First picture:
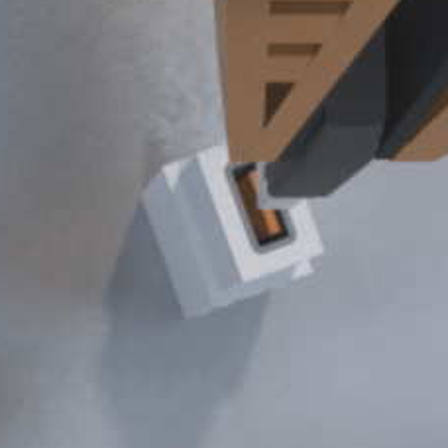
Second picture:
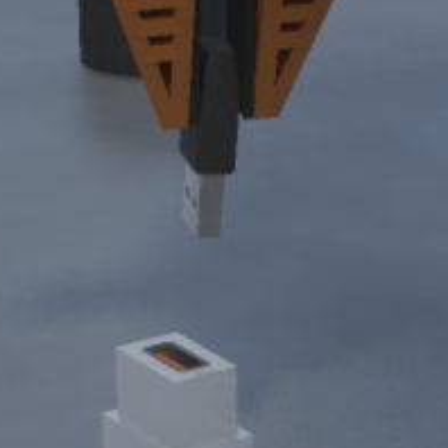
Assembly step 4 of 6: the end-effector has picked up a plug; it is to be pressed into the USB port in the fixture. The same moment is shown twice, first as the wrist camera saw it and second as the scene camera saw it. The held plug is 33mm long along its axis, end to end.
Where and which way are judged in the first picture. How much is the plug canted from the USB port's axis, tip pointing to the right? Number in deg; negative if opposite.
+5
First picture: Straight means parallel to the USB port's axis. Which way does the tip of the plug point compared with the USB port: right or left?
Right
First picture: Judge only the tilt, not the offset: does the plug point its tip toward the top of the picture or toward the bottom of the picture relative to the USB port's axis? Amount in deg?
Down, 1 degree
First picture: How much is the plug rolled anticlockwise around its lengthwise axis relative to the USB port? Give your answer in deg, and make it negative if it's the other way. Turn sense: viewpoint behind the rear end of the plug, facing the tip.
-20
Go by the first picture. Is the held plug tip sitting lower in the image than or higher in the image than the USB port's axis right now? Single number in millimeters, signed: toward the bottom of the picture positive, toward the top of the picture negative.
0
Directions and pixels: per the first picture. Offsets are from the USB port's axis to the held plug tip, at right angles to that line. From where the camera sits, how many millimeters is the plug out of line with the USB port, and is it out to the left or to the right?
5 mm, to the left
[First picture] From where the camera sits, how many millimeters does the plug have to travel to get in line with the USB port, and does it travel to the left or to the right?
5 mm, to the right
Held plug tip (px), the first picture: (275, 160)
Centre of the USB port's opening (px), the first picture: (260, 202)
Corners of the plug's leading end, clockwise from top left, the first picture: (256, 112), (293, 111), (294, 208), (256, 209)
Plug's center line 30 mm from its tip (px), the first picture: (344, 79)
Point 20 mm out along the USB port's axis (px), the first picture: (305, 171)
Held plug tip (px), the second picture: (201, 227)
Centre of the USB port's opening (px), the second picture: (175, 356)
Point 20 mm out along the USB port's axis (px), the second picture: (173, 250)
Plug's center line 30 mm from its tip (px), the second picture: (213, 62)
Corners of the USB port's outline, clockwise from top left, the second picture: (145, 349), (169, 343), (205, 364), (182, 370)
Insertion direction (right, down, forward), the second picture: [-0.03, 0.96, 0.29]
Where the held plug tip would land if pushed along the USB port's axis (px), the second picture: (203, 354)
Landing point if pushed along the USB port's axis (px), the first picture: (226, 200)
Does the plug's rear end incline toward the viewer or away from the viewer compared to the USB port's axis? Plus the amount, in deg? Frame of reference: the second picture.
0 degrees
